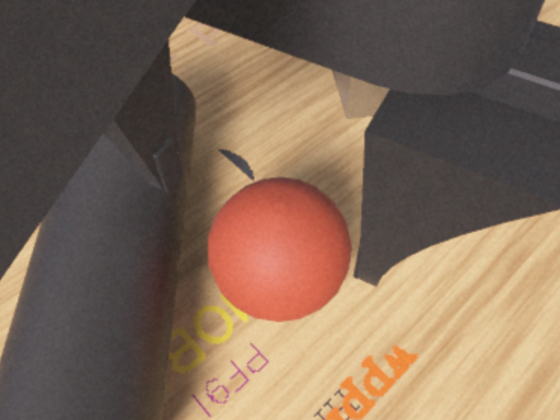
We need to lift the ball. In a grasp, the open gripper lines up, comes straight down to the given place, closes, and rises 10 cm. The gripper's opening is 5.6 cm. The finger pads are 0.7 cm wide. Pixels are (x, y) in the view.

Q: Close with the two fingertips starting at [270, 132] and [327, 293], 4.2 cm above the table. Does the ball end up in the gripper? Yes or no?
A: No
